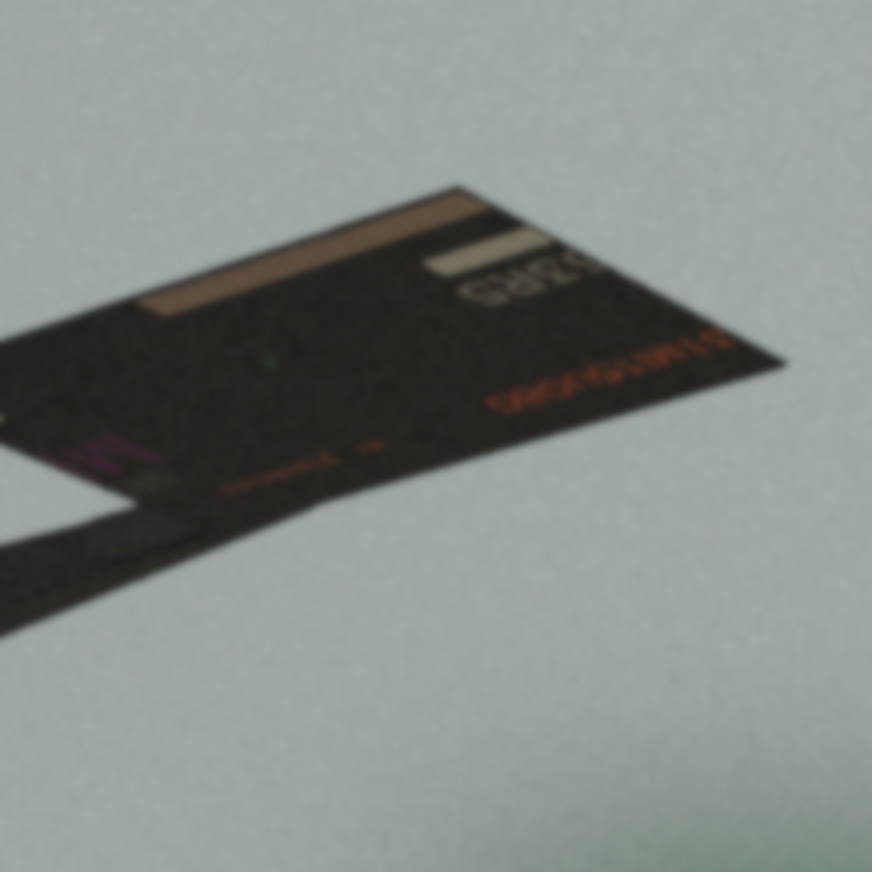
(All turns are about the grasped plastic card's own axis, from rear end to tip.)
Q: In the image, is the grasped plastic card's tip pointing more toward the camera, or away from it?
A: Toward

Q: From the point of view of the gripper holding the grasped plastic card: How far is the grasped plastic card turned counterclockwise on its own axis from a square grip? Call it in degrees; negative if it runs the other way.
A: 4.7

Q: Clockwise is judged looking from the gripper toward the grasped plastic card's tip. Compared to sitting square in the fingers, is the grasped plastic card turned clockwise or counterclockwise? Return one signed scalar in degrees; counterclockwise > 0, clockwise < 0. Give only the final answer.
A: 4.7
